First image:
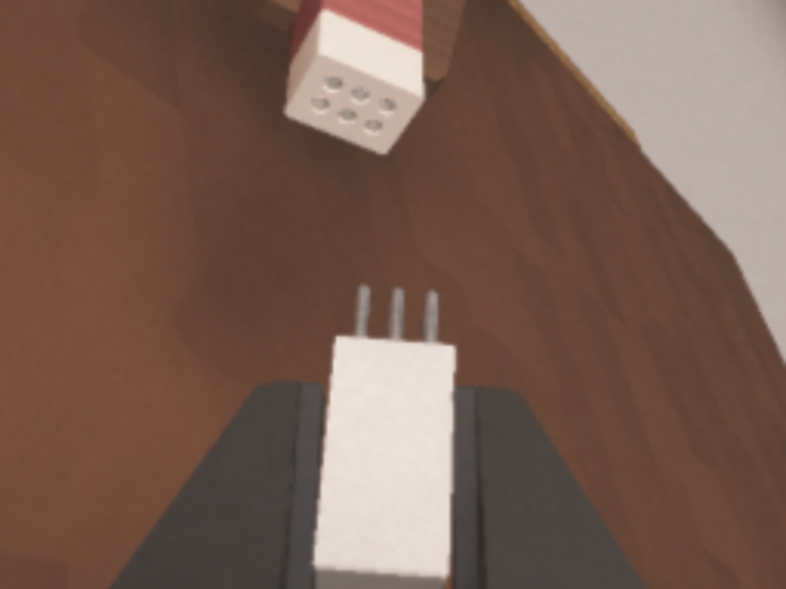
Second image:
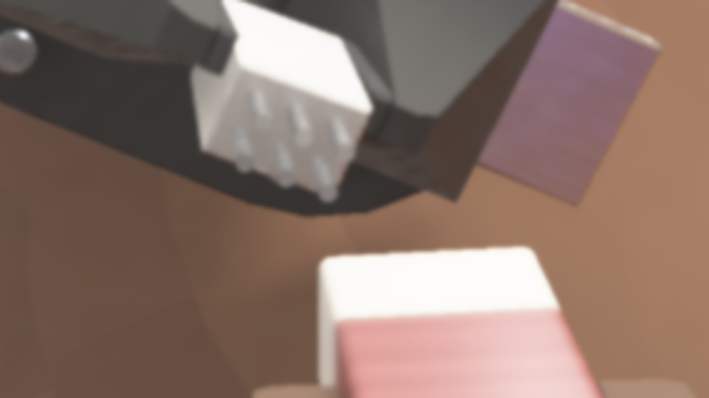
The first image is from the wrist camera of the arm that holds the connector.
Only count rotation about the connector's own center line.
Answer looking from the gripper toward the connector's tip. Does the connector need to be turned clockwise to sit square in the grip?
No
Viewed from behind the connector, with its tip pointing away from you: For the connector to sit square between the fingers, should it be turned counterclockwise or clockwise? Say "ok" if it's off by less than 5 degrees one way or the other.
ok
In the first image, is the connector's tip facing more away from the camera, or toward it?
Away
